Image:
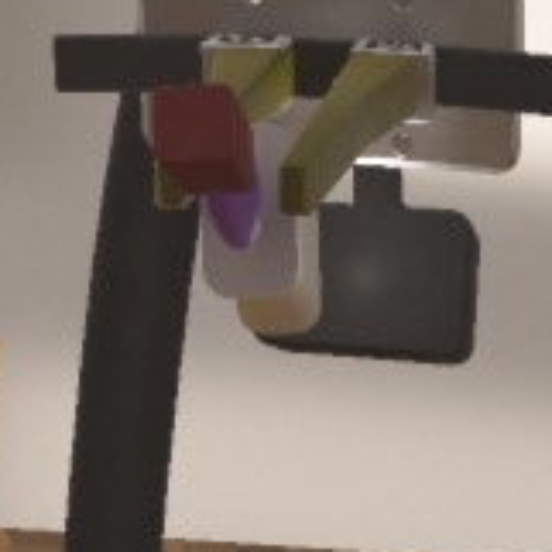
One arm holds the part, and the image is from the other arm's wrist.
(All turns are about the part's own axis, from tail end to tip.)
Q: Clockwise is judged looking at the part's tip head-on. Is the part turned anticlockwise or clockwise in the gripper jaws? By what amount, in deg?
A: Anticlockwise, 6°
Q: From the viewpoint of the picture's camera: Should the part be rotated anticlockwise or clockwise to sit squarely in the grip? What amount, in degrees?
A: Clockwise, 6°
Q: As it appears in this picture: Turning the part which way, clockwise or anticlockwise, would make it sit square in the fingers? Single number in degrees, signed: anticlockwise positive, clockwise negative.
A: -6
